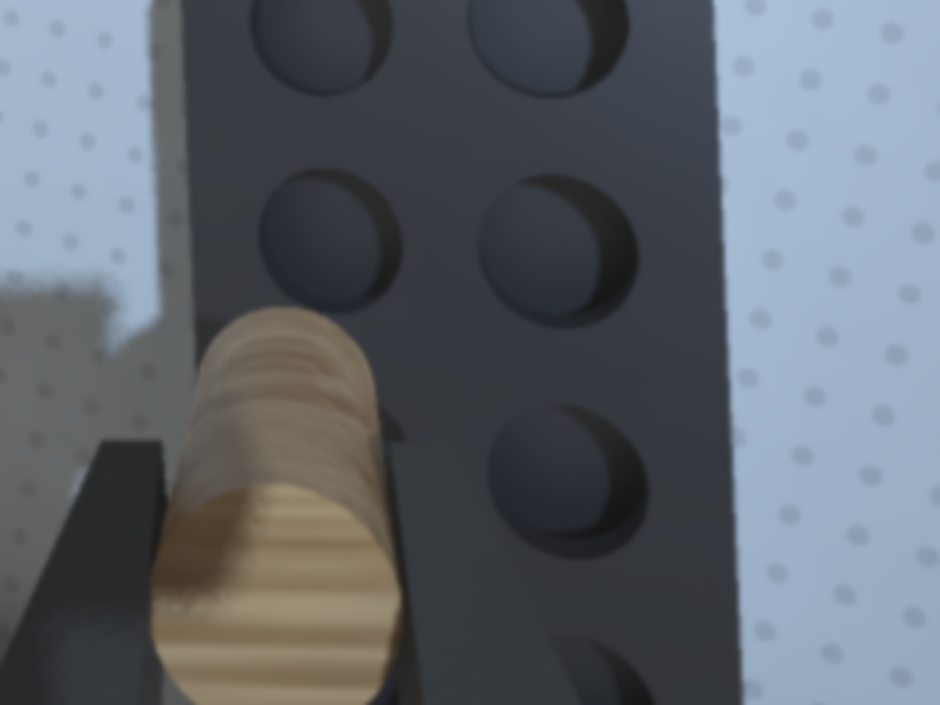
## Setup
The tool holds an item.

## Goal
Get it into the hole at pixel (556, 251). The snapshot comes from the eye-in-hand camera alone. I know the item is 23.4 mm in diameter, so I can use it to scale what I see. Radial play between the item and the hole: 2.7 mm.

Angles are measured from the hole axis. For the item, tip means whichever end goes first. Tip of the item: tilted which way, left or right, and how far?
11° to the left

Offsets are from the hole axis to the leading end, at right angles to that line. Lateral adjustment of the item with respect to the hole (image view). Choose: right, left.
Right

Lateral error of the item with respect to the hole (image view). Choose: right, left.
Left

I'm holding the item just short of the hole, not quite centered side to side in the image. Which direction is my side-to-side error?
Leftward.

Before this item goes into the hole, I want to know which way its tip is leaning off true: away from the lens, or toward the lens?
Away from the lens

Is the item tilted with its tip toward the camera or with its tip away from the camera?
It's tilted 3° with its tip away from the camera.
